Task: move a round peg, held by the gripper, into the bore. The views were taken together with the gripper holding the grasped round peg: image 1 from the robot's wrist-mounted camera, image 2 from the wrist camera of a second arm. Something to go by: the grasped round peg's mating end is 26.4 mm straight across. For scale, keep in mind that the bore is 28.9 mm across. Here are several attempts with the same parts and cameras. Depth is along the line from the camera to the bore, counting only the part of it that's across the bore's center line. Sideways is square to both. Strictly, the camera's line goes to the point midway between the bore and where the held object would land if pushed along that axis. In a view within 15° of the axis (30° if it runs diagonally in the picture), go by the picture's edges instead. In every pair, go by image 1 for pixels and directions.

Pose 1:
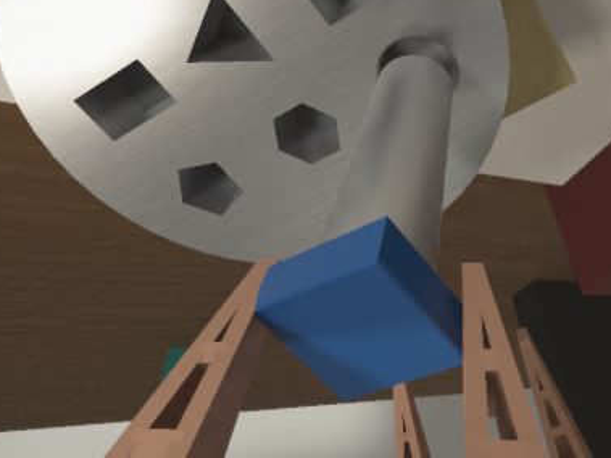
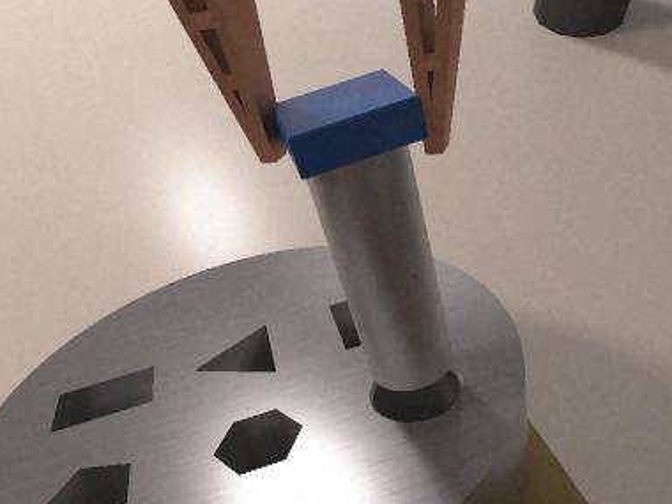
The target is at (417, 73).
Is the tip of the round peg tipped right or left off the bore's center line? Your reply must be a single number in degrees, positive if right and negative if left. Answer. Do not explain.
2
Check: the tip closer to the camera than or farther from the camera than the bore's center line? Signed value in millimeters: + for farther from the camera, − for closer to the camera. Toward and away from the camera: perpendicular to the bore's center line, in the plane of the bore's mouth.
-1

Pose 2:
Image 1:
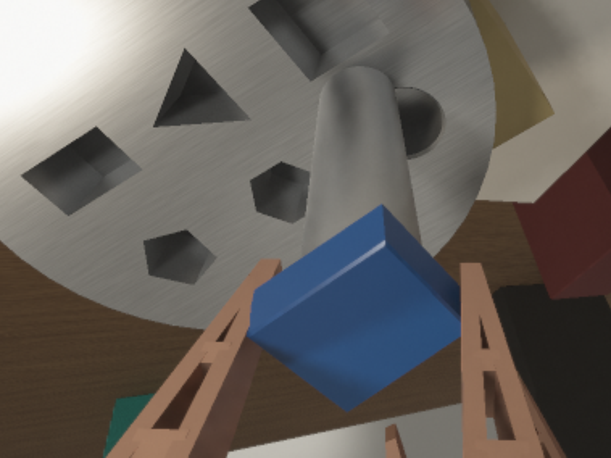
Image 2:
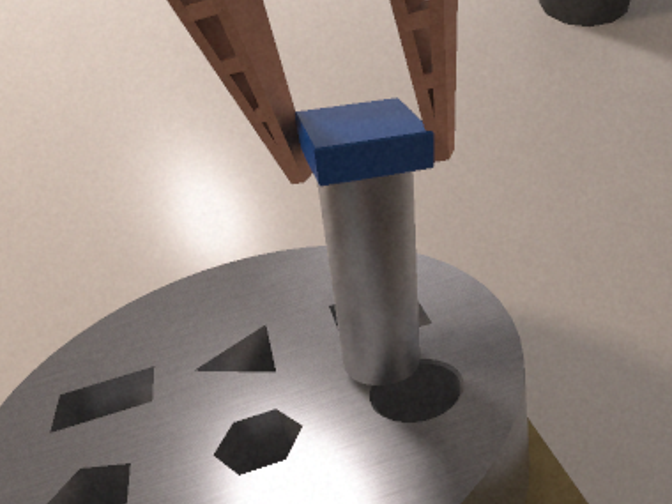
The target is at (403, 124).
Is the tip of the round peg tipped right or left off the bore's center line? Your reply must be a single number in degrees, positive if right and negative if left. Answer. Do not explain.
-7
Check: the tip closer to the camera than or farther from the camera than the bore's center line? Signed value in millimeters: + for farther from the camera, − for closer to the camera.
-10

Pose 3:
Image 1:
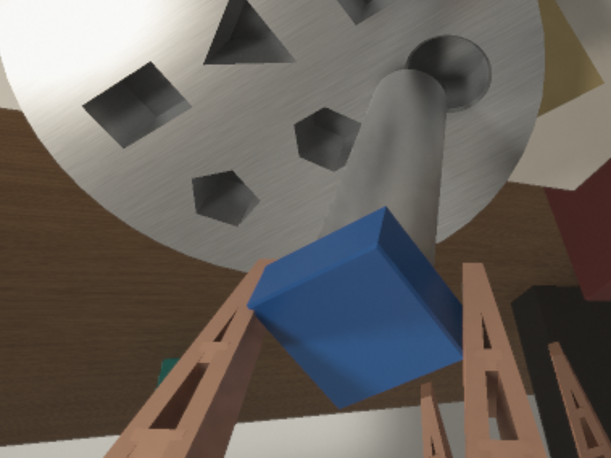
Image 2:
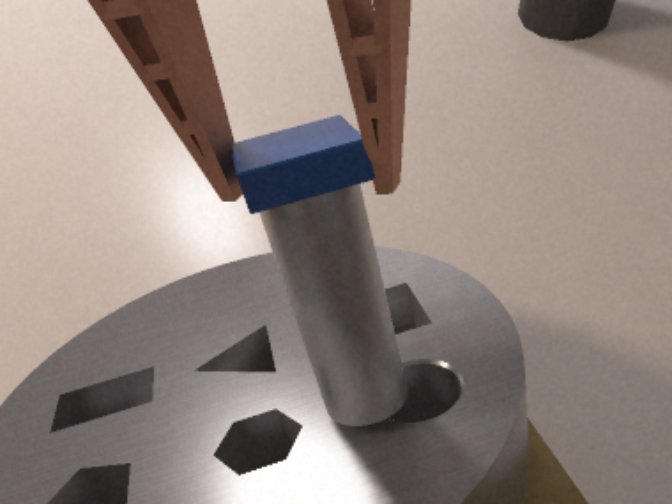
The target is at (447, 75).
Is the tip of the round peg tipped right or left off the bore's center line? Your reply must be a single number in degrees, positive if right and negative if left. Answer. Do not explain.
2
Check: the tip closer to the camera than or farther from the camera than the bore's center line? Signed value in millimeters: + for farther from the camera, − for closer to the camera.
11

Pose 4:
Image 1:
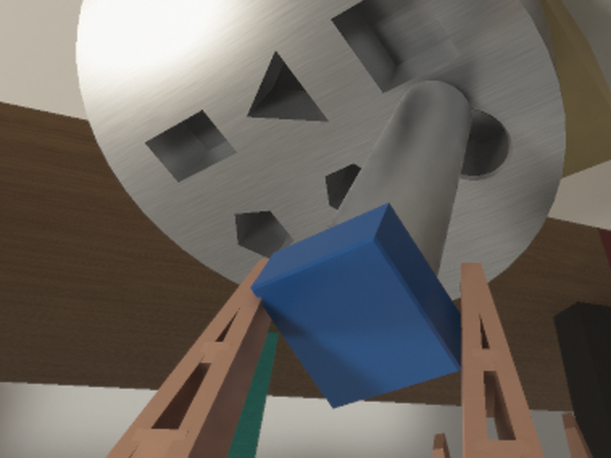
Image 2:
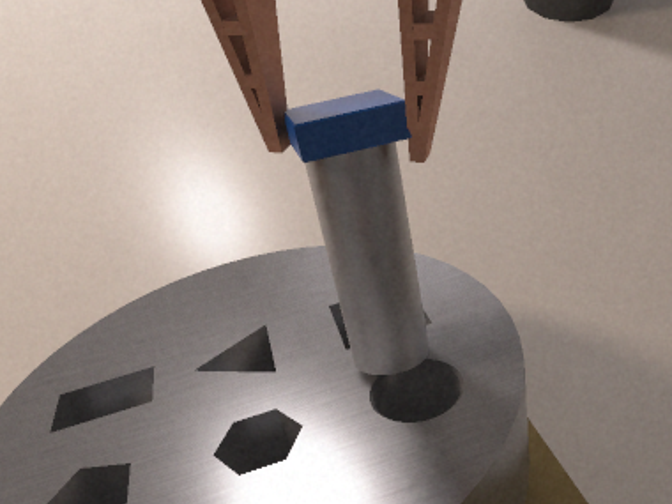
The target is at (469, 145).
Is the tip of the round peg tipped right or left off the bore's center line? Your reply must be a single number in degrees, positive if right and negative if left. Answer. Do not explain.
3
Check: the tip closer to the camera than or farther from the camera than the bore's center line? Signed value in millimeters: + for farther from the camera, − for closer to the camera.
-12

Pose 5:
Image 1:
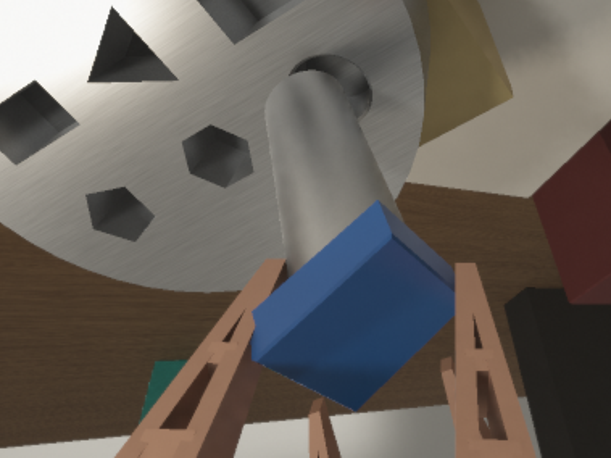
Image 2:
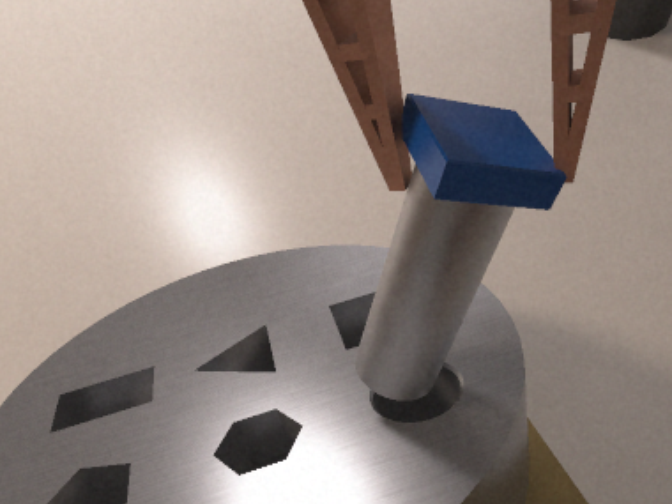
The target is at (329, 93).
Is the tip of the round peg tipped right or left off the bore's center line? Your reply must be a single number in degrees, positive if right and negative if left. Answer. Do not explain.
-23

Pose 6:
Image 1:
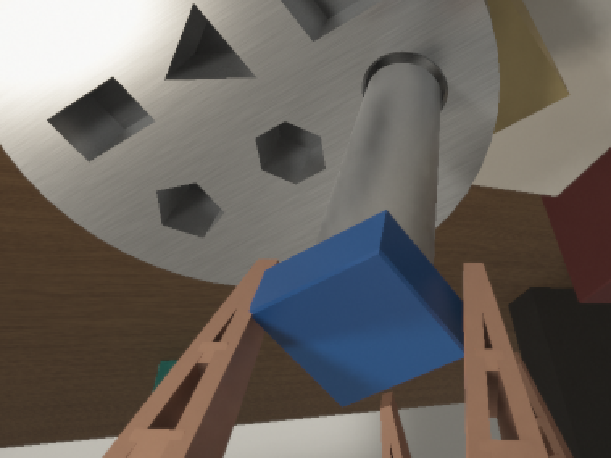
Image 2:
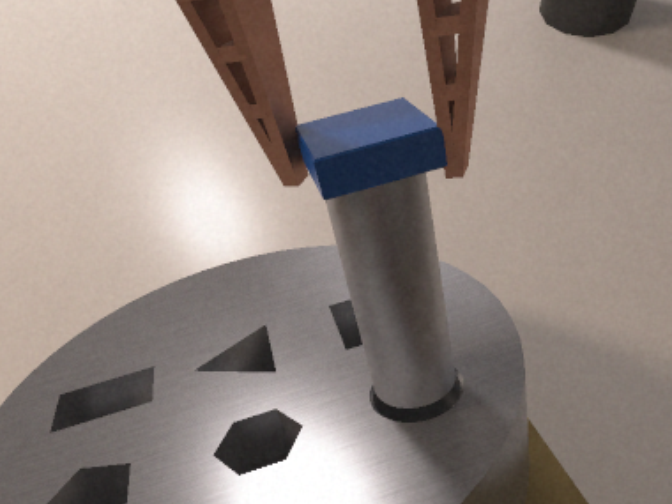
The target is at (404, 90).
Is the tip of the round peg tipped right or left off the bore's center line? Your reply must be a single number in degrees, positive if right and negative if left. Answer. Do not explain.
0
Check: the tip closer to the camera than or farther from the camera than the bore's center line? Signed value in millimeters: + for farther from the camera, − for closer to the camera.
0
